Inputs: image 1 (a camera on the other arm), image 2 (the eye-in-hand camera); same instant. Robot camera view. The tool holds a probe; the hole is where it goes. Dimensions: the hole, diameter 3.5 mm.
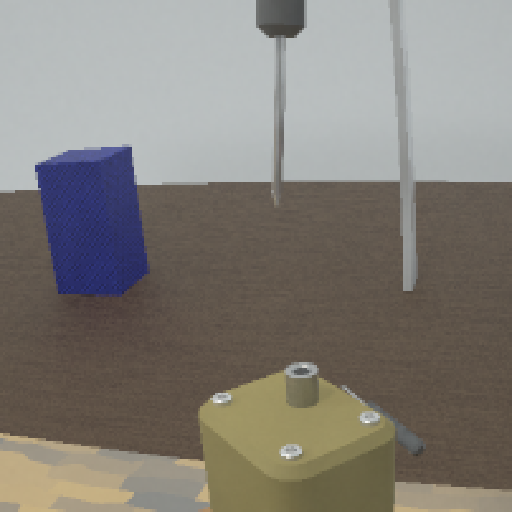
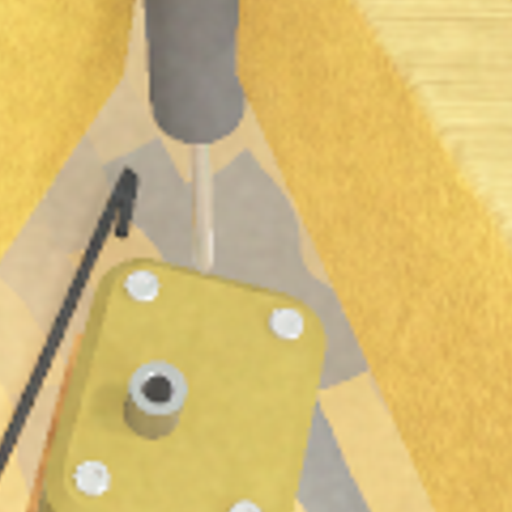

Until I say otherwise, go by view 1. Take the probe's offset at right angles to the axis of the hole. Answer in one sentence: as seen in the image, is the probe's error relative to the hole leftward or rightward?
Its error is leftward.
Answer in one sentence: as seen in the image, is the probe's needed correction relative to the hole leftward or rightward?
Its needed correction is rightward.
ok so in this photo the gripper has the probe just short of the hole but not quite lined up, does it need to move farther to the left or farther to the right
farther to the right
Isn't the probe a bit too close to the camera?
No
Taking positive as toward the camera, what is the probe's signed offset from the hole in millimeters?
-1 mm
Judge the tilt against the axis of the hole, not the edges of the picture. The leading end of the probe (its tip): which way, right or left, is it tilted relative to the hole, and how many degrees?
Left, 6.7°
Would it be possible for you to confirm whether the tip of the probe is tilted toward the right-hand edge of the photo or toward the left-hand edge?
It is tilted toward the left-hand edge.
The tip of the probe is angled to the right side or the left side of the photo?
It is angled to the left side.
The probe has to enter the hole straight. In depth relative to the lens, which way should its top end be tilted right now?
Toward the lens
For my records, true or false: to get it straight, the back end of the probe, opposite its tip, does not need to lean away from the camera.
True
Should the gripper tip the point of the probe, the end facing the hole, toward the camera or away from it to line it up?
Away from it
